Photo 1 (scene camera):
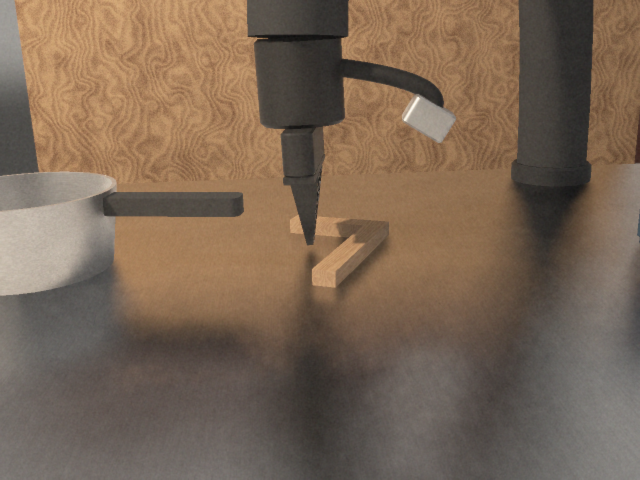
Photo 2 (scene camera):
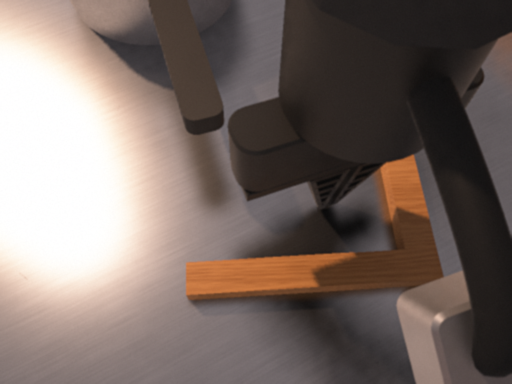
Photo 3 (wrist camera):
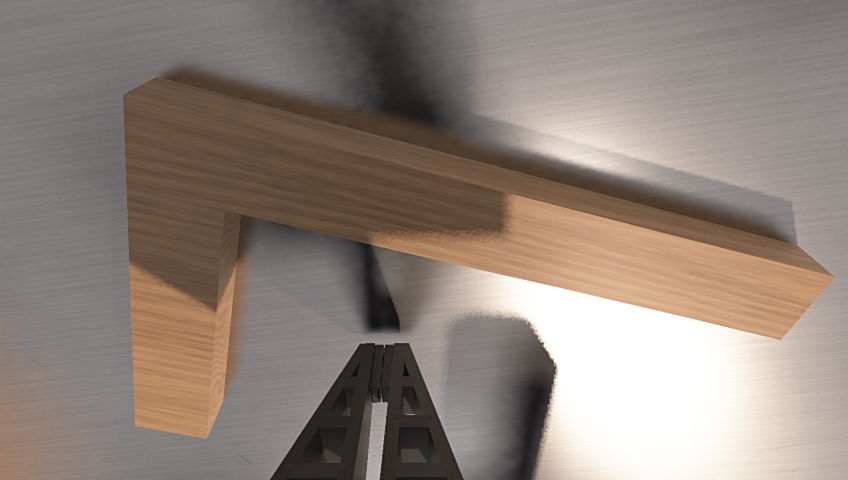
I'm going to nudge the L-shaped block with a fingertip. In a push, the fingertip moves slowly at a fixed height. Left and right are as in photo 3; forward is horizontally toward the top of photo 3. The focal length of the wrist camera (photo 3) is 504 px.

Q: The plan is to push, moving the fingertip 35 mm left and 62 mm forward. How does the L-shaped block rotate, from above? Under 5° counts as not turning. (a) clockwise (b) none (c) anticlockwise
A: a

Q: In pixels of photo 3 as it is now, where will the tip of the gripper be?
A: (183, 100)

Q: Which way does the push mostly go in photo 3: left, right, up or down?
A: up

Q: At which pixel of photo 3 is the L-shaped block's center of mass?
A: (382, 254)

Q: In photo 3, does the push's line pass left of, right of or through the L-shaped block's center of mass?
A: Left of it
